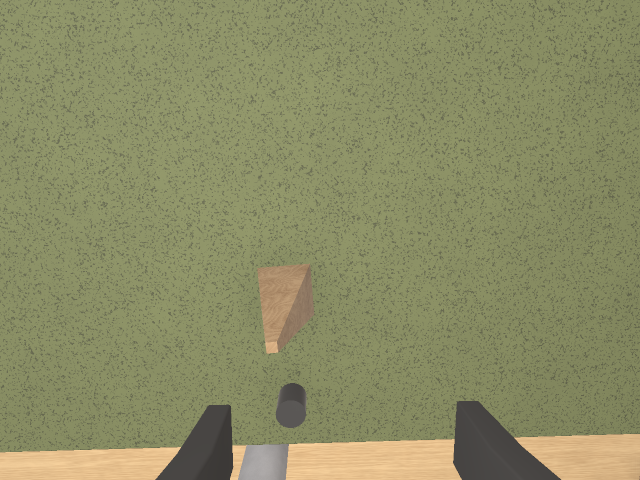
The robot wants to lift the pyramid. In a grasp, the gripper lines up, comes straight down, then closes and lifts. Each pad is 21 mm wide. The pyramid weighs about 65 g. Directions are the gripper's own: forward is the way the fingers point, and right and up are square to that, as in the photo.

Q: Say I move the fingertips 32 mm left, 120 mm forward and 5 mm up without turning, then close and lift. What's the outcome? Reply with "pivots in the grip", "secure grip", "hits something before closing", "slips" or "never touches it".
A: never touches it

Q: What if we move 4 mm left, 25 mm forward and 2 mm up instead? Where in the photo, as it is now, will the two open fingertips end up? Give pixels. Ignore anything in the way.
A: [236, 385] and [416, 383]

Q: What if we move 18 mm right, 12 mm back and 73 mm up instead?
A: [284, 193] and [562, 193]

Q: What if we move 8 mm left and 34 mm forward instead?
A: [232, 376] and [400, 374]

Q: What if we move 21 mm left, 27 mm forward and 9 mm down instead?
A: [194, 408] and [370, 405]
